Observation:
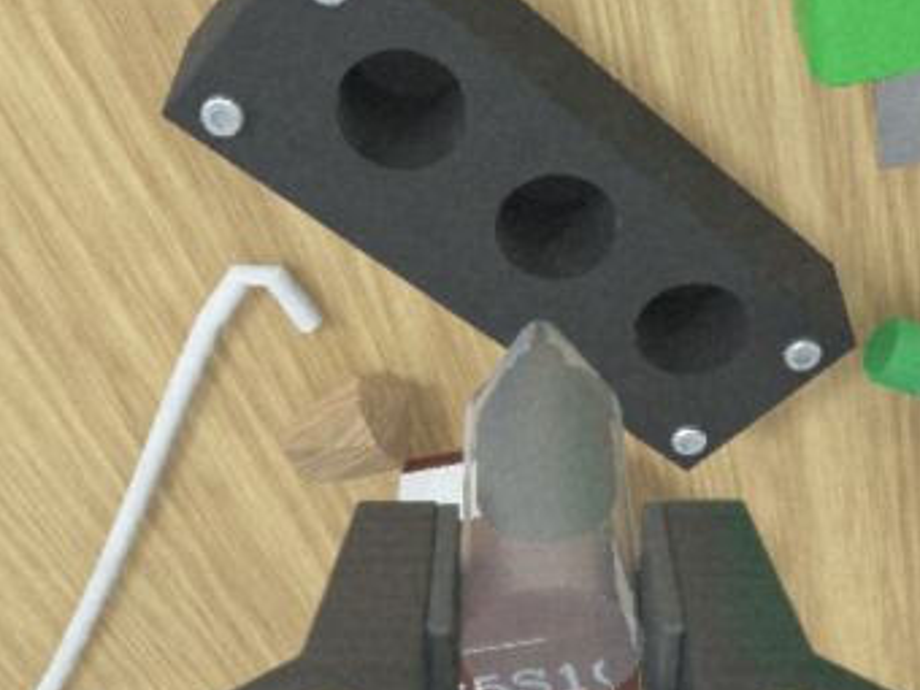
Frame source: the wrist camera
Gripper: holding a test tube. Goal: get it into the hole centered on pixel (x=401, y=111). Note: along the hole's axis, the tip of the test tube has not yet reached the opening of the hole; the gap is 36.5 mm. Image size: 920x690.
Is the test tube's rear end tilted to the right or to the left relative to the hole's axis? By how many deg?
0°
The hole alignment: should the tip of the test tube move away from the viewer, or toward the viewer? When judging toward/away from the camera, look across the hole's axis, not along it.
Toward
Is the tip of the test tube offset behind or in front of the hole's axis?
Behind
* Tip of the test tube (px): (540, 335)
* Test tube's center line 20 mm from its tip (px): (545, 469)
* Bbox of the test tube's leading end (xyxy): [522, 320, 558, 349]
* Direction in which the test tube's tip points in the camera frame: [-0.01, -0.70, 0.72]
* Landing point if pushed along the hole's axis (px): (535, 148)
